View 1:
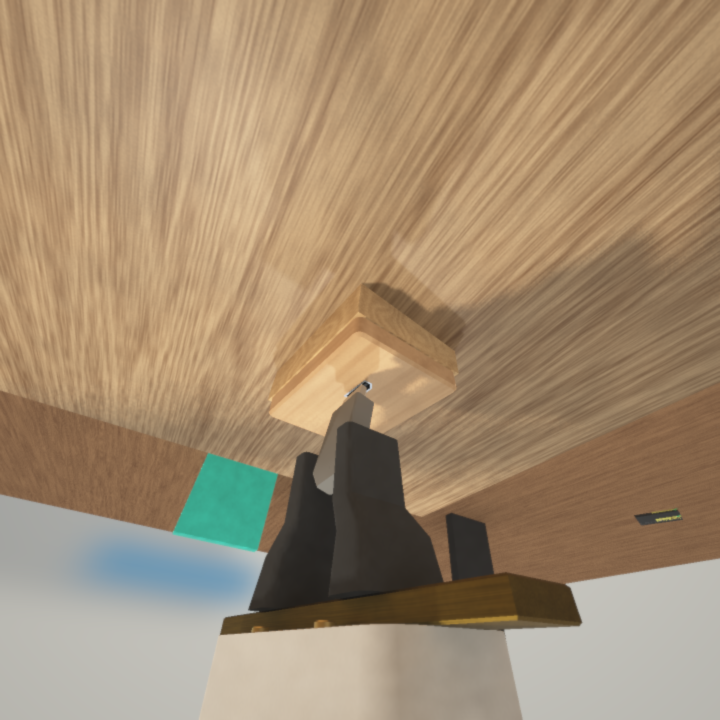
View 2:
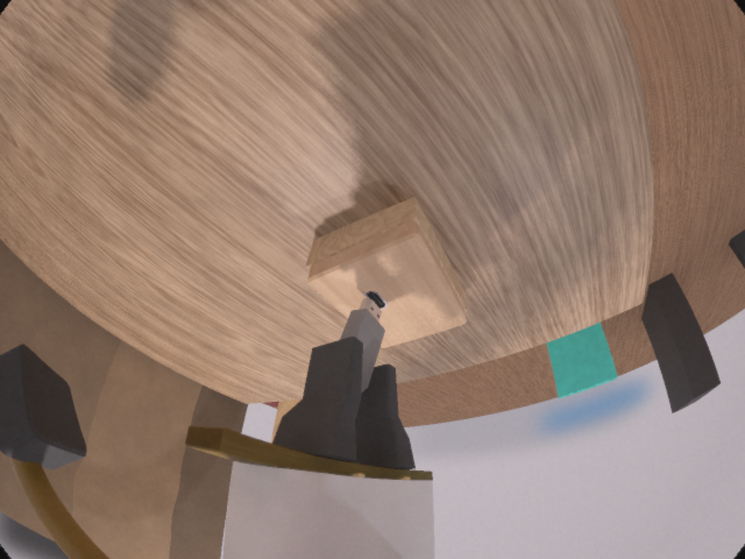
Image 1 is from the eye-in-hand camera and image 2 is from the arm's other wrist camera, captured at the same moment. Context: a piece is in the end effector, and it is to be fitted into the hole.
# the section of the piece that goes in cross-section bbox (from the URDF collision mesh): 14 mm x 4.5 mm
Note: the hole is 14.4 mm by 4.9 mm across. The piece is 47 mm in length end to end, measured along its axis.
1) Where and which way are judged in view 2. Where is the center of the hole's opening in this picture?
(376, 300)

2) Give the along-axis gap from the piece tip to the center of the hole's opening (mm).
3

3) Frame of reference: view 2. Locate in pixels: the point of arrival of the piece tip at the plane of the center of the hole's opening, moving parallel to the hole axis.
(373, 301)

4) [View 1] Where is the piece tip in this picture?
(356, 394)

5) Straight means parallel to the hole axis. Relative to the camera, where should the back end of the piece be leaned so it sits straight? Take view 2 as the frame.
Toward the camera

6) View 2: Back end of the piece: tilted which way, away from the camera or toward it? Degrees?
Away from the camera, 3°

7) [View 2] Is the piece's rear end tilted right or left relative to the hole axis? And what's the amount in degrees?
16 degrees left

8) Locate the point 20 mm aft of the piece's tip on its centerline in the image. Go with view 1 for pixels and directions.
(348, 426)

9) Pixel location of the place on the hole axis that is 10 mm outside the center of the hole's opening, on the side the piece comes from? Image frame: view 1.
(359, 408)

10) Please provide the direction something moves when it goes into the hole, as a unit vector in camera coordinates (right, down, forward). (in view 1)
[0.01, -0.74, 0.68]

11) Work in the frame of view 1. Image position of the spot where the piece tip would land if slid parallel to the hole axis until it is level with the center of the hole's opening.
(356, 389)

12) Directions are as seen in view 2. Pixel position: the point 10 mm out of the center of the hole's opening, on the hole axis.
(376, 316)

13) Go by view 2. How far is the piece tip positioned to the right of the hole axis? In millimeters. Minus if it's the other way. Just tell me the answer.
-2

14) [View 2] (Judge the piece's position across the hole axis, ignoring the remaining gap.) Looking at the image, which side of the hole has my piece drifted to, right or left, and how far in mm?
Left, 2 mm

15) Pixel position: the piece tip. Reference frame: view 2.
(373, 306)

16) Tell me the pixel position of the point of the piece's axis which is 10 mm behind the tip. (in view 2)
(368, 322)

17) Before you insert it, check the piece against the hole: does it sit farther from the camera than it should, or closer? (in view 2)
Farther

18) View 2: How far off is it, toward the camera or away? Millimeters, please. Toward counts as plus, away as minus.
-1 mm

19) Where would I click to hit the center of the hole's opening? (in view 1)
(359, 390)

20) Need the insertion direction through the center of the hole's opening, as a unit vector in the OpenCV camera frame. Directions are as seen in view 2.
[0.01, -0.74, 0.68]

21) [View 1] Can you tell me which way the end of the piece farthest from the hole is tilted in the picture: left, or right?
Left

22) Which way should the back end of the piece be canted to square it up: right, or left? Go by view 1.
It should be canted right.
